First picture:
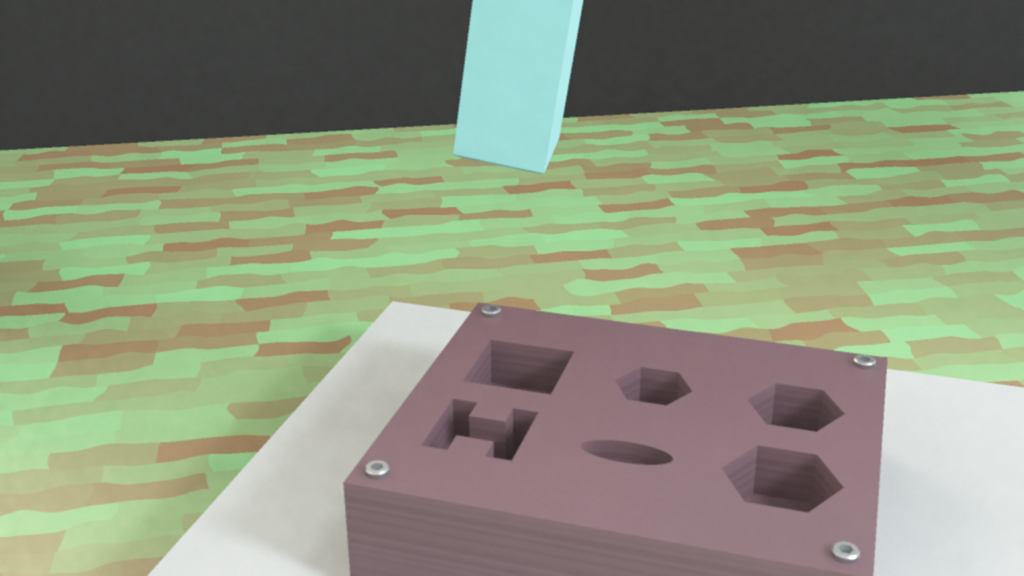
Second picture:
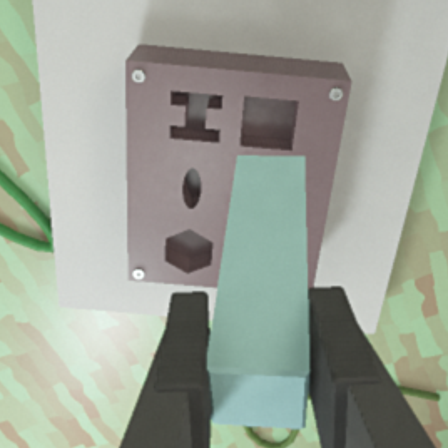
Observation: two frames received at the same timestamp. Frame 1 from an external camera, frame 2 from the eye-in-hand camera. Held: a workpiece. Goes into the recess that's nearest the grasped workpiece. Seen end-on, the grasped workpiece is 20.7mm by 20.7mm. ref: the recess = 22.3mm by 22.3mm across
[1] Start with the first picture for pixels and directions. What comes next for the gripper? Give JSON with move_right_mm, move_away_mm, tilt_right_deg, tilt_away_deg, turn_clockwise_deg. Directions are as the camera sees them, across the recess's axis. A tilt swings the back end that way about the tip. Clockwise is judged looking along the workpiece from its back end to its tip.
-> {"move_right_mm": 2.8, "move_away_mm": -0.2, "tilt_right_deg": -8, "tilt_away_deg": 5, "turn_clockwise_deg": 6}
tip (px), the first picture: [507, 149]
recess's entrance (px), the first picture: [519, 366]
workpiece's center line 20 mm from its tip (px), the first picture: [519, 67]
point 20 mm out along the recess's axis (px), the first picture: [519, 293]
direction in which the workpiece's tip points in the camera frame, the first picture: [-0.14, 0.85, 0.50]
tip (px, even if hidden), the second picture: [270, 181]
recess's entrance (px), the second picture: [268, 124]
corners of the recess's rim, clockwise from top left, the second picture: [244, 95], [299, 100], [292, 151], [239, 146]
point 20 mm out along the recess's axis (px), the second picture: [269, 143]
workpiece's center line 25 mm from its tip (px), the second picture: [267, 233]
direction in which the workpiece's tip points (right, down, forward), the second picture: [0.08, -0.60, 0.80]
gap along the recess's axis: 56 mm
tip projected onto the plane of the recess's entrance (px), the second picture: [267, 117]
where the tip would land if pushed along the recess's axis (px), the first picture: [508, 365]
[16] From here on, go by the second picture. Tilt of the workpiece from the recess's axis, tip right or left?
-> right
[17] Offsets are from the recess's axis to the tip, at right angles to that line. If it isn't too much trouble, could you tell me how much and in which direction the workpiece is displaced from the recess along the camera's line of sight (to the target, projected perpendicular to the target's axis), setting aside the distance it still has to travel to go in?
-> 3 mm toward the camera
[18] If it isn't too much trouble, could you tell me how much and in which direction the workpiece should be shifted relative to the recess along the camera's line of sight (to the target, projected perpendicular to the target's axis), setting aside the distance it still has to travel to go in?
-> 3 mm away from the camera
